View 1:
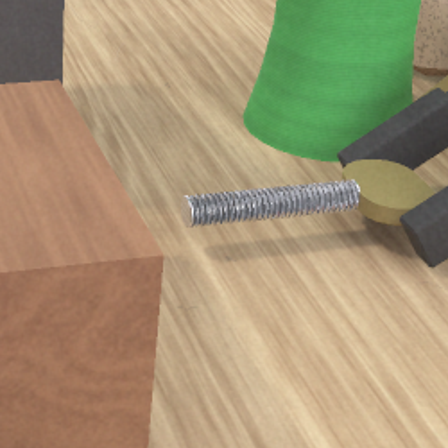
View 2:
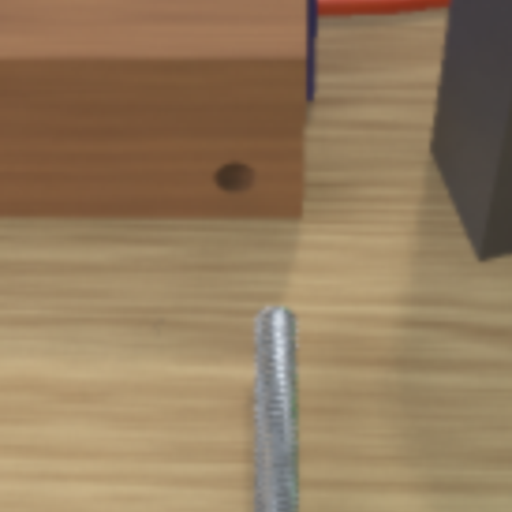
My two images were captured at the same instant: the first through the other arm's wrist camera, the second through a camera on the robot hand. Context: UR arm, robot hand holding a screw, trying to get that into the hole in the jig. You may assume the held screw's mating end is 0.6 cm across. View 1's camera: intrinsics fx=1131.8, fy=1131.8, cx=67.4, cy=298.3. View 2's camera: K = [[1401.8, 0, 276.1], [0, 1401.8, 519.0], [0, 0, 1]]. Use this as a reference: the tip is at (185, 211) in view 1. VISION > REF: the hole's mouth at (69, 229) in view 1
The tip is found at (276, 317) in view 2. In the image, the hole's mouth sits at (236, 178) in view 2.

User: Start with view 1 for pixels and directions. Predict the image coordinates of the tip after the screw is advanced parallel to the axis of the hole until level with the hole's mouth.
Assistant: (61, 224)

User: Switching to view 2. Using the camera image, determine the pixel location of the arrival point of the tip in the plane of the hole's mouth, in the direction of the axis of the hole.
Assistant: (276, 189)

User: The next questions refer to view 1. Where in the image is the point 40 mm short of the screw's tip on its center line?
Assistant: (388, 191)

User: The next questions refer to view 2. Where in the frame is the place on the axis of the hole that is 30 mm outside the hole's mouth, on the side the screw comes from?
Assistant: (233, 350)

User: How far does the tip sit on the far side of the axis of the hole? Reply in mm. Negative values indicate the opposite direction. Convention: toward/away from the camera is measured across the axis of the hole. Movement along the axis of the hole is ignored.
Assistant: 2.2

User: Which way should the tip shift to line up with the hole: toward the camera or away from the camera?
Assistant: toward

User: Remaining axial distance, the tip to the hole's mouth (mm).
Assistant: 23.0 mm

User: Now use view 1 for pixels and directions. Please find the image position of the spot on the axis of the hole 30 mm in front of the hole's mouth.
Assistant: (235, 212)

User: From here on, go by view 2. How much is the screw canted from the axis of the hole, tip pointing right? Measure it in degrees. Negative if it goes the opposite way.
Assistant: 0

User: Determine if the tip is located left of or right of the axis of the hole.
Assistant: right

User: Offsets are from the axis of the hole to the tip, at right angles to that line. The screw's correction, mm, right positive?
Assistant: -5.9 mm
